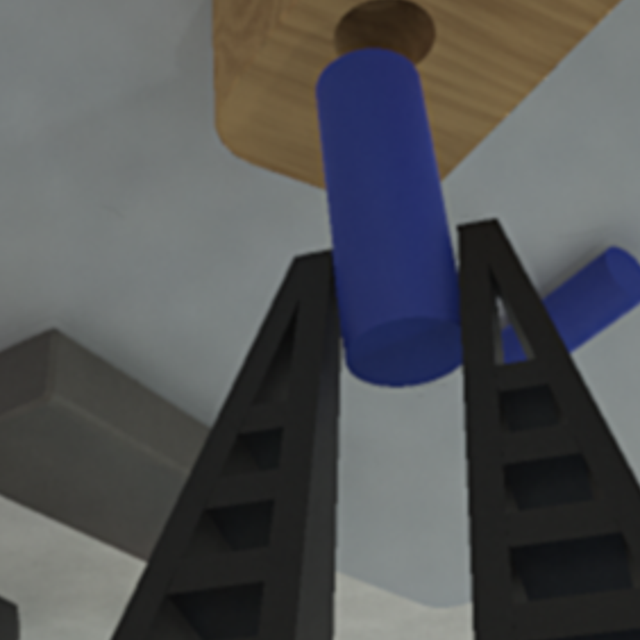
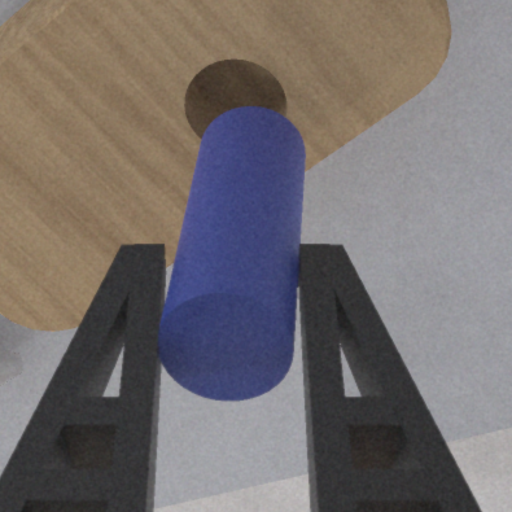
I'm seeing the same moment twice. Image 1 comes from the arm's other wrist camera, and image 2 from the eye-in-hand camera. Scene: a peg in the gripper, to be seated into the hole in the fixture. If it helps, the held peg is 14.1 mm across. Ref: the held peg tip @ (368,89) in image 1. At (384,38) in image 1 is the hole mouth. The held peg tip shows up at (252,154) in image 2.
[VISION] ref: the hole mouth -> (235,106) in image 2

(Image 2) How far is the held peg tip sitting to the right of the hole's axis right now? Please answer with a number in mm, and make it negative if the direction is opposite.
3.3
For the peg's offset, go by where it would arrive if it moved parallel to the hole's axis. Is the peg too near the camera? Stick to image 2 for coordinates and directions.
No
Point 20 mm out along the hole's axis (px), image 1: (402,141)
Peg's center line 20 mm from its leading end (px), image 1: (385,203)
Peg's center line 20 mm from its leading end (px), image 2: (241,235)
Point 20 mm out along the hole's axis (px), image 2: (223,177)
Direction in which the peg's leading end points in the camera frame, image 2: [0.08, -0.54, 0.83]
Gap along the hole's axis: 10.6 mm
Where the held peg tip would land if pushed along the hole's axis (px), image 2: (257,118)
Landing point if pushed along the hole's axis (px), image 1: (360,35)
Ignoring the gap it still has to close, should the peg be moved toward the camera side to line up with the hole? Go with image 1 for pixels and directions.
No
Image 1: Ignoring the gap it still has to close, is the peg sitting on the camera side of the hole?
Yes
